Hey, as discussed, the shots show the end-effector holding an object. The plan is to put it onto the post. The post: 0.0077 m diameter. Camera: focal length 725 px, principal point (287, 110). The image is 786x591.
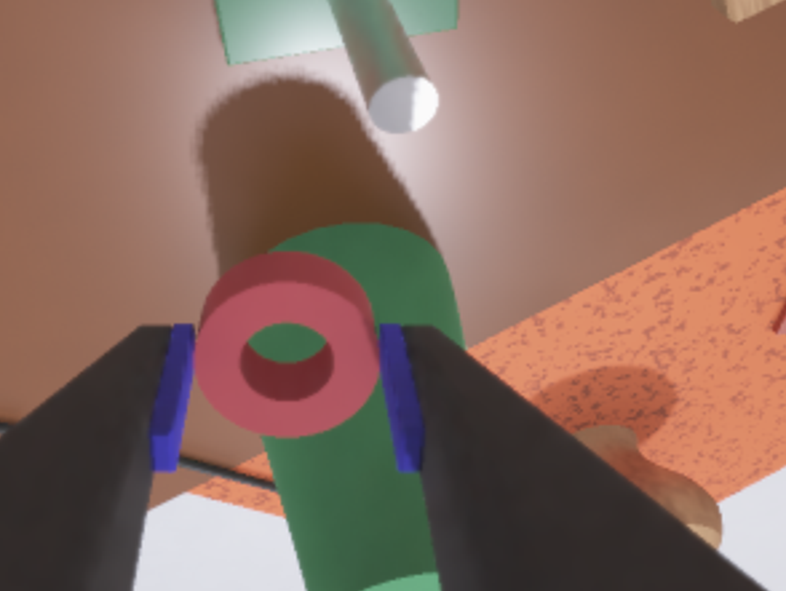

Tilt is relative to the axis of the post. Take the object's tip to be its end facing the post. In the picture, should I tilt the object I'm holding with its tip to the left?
Yes

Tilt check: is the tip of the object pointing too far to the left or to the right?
right

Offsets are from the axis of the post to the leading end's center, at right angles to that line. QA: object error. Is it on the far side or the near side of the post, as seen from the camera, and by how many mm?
Far side, 26 mm

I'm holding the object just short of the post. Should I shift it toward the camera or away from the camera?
I should shift it toward the camera.

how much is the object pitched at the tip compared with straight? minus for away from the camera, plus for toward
-18°

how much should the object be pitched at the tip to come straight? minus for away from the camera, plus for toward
+18°

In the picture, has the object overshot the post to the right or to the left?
It has overshot to the left.
